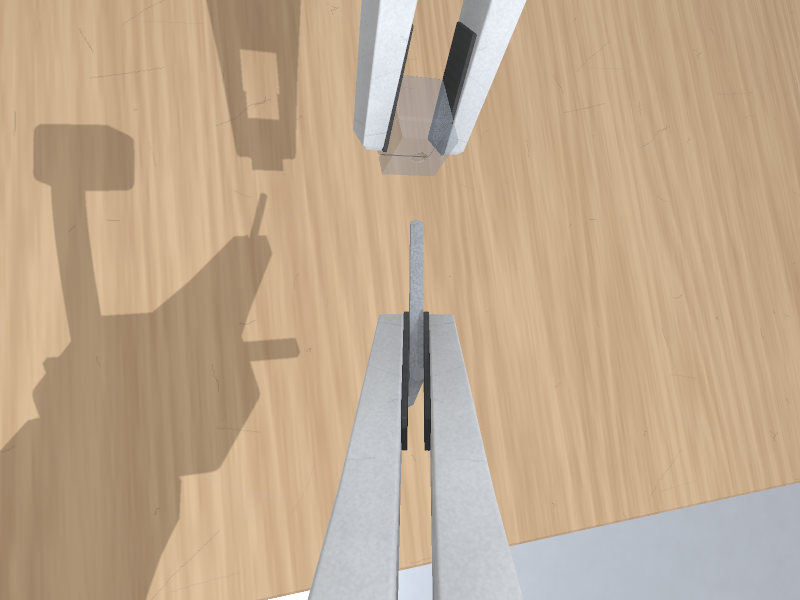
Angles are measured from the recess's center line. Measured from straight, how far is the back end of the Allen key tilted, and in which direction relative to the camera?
12°, toward the camera
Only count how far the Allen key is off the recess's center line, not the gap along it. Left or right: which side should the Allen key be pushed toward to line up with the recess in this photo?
right
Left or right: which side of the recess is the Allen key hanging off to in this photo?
left
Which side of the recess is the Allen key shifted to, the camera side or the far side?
The far side, 2.3 mm.
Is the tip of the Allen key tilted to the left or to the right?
The tip is tilted to the right.
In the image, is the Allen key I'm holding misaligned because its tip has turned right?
Yes
